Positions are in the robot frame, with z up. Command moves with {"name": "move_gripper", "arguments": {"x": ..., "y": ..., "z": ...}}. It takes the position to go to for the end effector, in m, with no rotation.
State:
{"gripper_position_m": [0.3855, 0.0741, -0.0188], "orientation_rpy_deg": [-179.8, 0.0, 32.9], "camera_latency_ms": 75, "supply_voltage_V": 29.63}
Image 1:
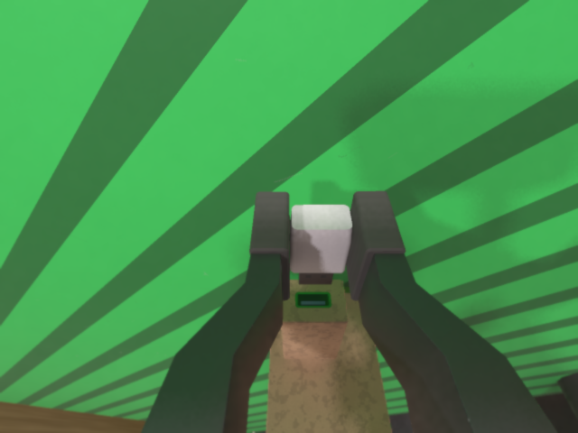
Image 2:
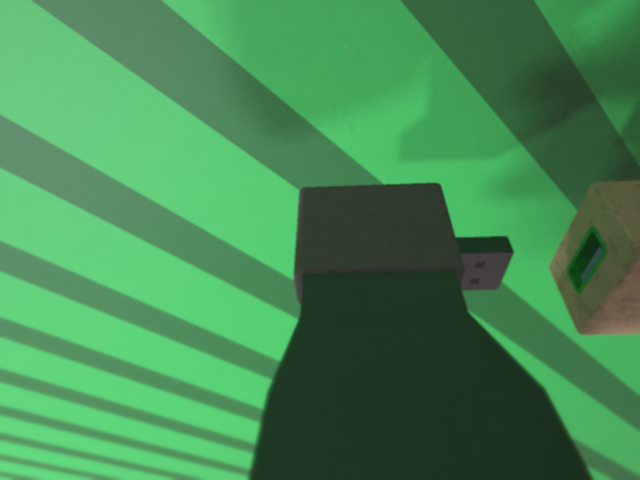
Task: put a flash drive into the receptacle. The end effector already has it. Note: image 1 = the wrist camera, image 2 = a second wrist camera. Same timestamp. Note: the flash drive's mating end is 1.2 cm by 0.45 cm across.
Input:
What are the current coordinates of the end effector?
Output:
[0.3855, 0.0741, -0.0188]
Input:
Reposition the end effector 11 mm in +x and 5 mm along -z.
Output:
{"name": "move_gripper", "arguments": {"x": 0.3965, "y": 0.0741, "z": -0.0238}}
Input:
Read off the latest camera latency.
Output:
75 ms
